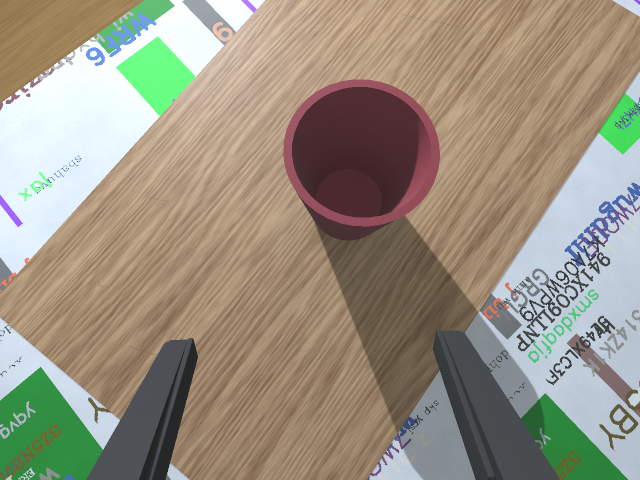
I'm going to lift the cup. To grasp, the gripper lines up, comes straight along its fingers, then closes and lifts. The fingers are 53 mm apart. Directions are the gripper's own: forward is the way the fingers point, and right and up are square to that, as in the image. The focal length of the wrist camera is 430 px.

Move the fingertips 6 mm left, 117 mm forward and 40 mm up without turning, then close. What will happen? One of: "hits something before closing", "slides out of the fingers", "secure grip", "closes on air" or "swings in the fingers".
closes on air

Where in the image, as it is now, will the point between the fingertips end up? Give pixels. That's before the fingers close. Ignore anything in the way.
(291, 52)

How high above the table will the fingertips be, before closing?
84 mm

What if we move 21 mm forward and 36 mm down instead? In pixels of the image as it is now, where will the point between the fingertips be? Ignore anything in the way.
(316, 374)

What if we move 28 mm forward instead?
(313, 266)
